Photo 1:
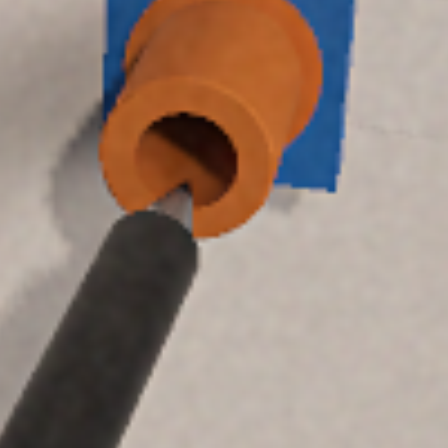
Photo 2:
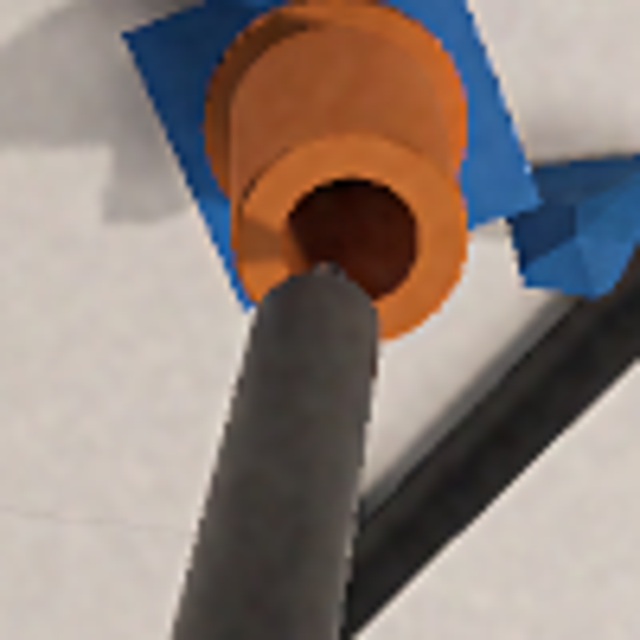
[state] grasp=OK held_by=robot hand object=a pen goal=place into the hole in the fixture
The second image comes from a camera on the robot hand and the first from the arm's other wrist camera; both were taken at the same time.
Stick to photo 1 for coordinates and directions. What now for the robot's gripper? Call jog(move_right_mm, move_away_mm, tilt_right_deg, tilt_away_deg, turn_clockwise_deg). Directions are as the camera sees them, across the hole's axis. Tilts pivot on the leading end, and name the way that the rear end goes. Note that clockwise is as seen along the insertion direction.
jog(-0.8, -1.5, 2, -6, 0)
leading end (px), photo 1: (186, 184)
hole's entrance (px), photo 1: (186, 161)
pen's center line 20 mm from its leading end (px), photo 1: (133, 291)
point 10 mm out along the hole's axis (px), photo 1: (169, 202)
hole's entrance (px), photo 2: (350, 242)
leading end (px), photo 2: (330, 263)
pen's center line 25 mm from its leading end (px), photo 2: (302, 401)
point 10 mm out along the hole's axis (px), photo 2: (357, 296)
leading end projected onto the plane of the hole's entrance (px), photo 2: (329, 255)
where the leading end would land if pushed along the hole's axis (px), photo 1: (189, 178)
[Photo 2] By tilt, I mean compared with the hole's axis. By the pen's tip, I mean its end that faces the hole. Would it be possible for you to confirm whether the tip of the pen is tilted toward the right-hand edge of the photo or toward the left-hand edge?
It is tilted toward the right-hand edge.
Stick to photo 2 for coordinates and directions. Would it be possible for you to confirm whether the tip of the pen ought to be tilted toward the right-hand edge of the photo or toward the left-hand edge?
It ought to be tilted toward the left-hand edge.
